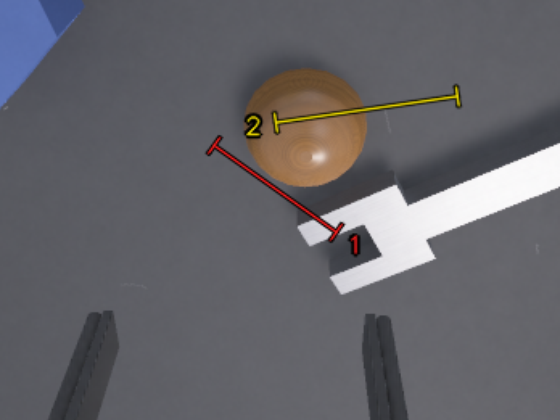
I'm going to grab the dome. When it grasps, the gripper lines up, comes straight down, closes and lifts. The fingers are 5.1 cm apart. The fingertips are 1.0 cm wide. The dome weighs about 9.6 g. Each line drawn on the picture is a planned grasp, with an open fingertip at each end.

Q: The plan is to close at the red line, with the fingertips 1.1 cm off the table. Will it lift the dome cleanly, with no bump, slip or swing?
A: No
